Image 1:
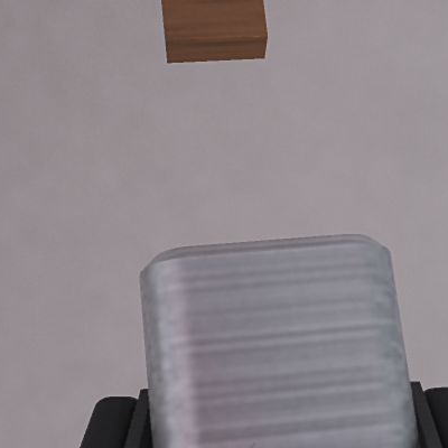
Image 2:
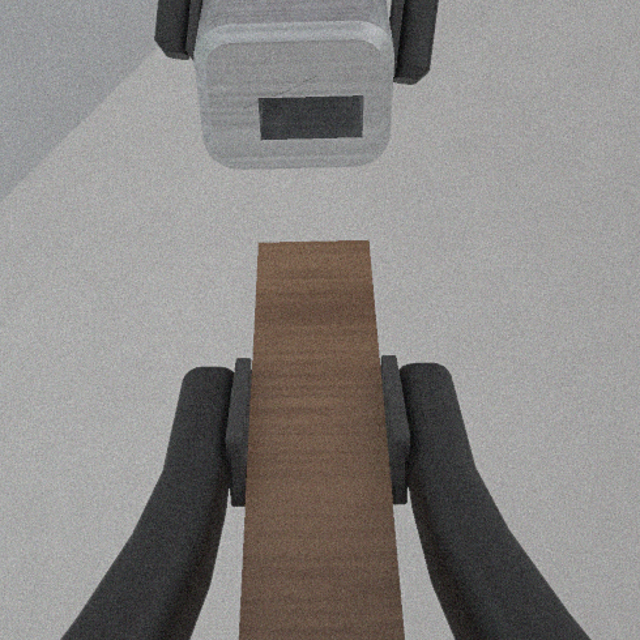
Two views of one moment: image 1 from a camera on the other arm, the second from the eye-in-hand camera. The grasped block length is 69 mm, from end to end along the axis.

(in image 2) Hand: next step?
It's lined up and straight, so guide it straight in.
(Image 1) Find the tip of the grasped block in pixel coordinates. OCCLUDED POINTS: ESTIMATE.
(216, 50)
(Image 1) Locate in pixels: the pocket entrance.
(241, 274)
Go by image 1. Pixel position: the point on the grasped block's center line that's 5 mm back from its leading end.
(213, 19)
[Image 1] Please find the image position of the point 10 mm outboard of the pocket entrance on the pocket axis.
(233, 206)
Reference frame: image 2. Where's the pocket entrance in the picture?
(311, 118)
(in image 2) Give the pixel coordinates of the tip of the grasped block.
(313, 257)
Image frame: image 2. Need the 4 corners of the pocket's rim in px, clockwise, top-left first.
(257, 98), (363, 95), (362, 137), (260, 140)
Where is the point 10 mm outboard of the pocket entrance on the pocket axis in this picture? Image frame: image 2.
(311, 153)
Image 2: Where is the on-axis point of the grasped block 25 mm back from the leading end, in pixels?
(316, 400)
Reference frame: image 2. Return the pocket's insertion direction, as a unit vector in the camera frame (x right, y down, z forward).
[0.01, -0.70, 0.71]
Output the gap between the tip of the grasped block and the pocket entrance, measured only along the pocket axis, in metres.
0.0345
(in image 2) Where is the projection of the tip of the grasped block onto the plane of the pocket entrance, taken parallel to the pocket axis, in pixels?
(311, 118)
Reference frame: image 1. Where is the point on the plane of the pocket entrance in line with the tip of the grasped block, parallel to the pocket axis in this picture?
(241, 274)
